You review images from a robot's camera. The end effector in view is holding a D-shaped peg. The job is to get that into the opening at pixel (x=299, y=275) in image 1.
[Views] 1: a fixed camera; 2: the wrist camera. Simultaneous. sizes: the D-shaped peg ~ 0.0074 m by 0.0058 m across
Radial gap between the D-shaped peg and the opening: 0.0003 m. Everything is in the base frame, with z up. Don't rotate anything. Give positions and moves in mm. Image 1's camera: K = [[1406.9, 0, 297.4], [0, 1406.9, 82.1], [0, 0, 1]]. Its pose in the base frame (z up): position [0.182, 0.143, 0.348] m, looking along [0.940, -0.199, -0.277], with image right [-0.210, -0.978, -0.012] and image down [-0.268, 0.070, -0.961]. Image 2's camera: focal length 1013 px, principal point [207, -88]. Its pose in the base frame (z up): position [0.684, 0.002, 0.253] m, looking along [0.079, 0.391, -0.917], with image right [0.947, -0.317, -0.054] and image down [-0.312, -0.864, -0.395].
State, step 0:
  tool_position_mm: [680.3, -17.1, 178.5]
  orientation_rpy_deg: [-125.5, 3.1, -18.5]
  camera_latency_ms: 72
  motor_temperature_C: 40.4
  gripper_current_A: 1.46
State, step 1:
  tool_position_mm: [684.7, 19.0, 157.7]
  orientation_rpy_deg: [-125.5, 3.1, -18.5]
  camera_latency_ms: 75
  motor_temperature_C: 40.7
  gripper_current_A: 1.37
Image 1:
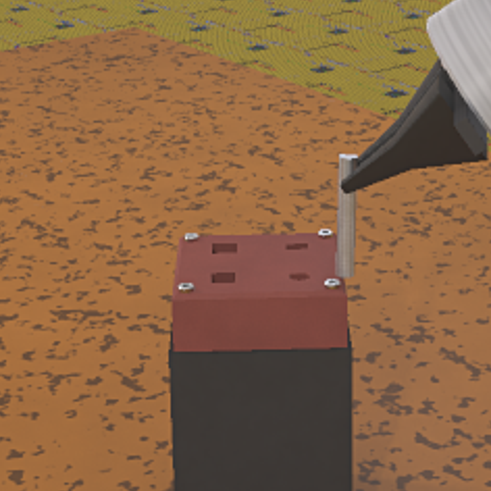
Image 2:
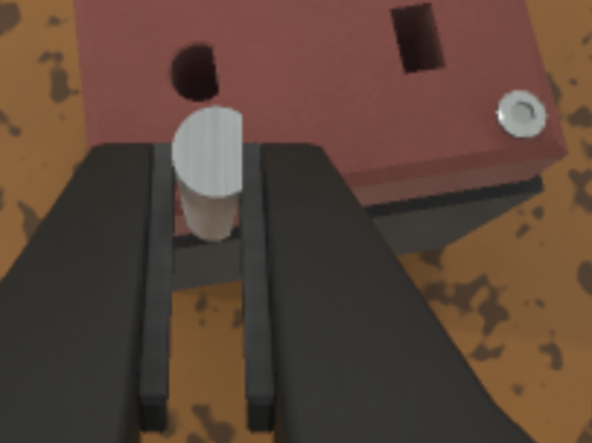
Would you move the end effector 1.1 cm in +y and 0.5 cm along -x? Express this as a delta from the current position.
[-5.0, 11.0, 0.0]
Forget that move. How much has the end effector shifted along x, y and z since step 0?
[4.4, 36.1, -20.8]
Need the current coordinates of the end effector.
[684.7, 19.0, 157.7]
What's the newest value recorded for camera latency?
75 ms
